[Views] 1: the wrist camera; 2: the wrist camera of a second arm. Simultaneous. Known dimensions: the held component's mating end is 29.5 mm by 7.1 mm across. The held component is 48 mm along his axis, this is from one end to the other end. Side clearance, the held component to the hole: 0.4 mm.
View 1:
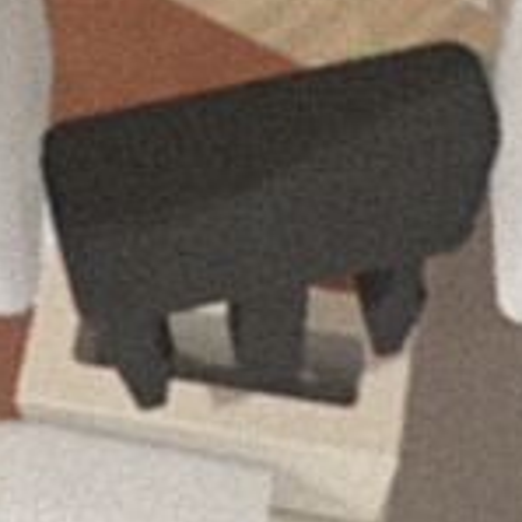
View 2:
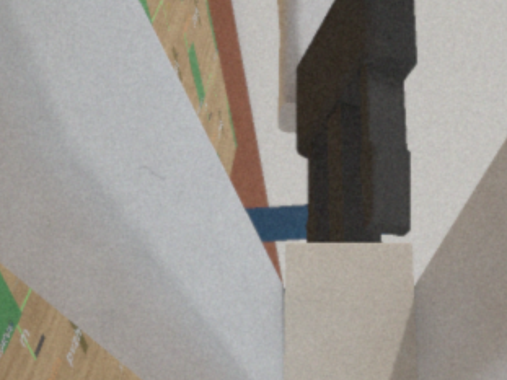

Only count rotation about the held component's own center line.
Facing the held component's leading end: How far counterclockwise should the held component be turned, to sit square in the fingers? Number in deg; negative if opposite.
14
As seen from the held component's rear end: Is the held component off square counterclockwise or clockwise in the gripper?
counterclockwise
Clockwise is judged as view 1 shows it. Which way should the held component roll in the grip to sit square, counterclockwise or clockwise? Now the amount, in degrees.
14 deg clockwise
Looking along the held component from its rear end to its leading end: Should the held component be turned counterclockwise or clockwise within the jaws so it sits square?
clockwise
